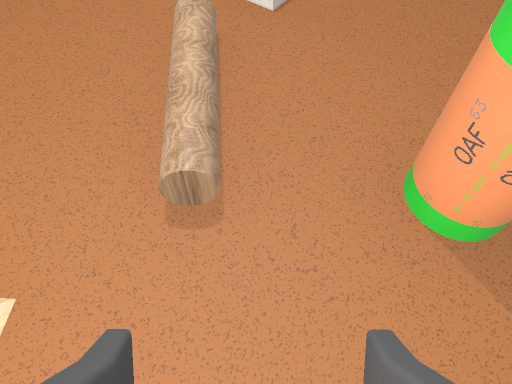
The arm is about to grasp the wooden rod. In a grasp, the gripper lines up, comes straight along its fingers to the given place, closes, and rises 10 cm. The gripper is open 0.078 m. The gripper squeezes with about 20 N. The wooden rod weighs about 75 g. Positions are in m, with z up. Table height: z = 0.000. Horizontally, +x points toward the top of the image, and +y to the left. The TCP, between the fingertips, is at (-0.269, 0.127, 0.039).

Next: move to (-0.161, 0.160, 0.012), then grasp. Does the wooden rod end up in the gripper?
Yes.

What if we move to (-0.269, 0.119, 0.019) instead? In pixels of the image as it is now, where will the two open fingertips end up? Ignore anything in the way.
(165, 371) and (369, 371)

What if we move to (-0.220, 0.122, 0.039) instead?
(165, 232) and (355, 233)
